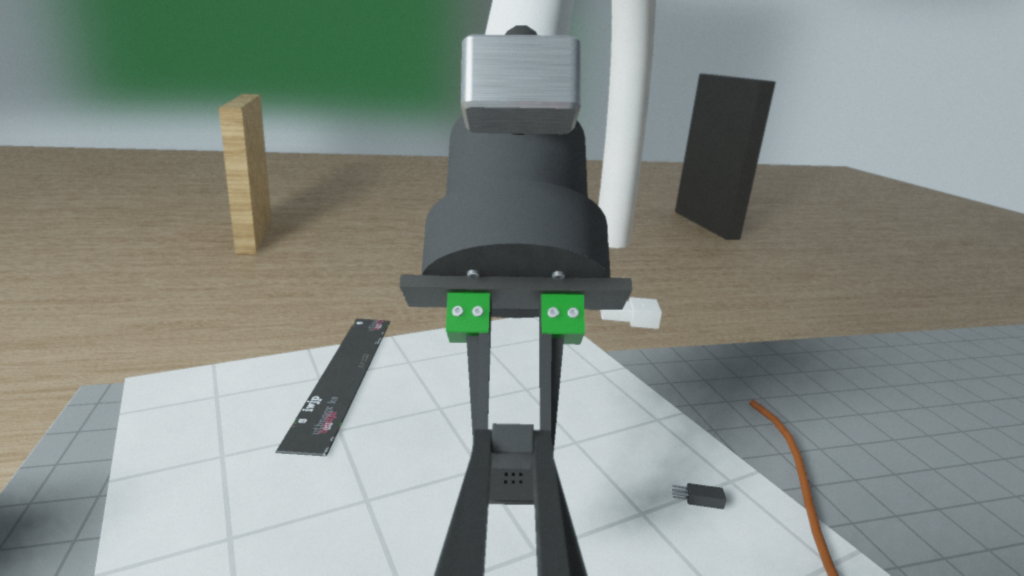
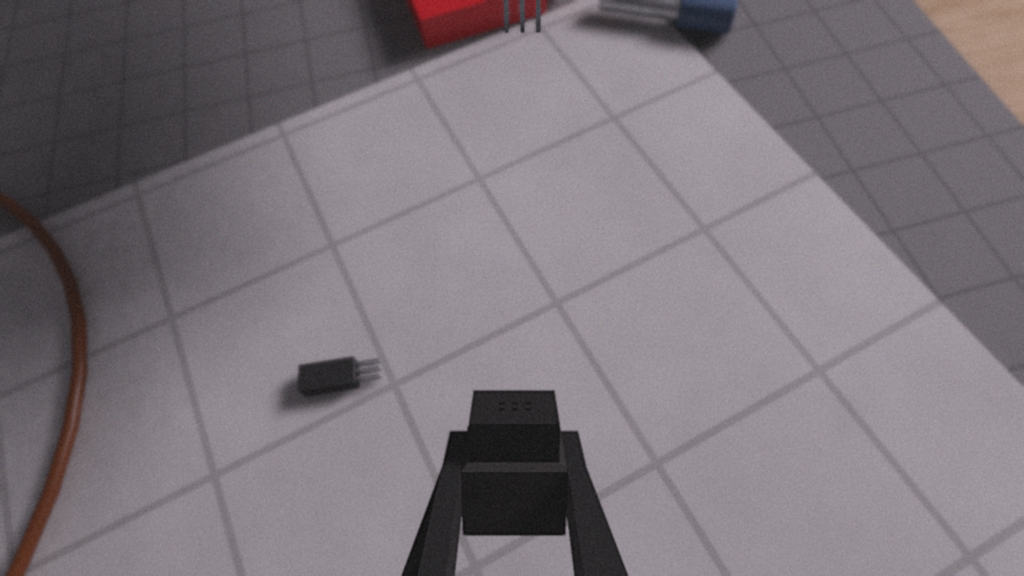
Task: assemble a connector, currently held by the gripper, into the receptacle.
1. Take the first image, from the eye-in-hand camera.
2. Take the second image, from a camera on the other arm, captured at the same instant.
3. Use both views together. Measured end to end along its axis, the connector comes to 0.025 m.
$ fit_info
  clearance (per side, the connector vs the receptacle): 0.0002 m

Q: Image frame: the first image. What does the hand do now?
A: Swing the connector's rear end 6.5° toward the bottom of the picture, pivoting on its tip. Move the connector 1.3 mm right and 1.2 mm toward the bottom of the picture. Then guide it straight in.
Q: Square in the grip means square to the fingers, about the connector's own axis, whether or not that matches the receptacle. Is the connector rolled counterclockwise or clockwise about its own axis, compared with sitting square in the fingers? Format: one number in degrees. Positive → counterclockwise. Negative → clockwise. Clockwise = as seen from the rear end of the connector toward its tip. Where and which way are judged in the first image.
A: 0.0
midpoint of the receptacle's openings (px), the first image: (513, 478)
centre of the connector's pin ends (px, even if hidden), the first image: (509, 460)
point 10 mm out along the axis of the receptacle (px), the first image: (513, 476)
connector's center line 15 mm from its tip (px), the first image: (511, 448)
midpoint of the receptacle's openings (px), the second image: (514, 405)
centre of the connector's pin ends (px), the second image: (522, 33)
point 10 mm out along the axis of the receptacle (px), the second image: (514, 358)
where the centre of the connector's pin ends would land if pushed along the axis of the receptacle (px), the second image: (520, 408)
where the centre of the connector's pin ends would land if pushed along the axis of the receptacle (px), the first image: (509, 474)
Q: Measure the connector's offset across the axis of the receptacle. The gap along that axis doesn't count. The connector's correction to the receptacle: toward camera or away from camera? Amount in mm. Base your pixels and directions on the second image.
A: Away from camera, 1.1 mm.
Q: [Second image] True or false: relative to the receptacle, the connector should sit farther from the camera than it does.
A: True
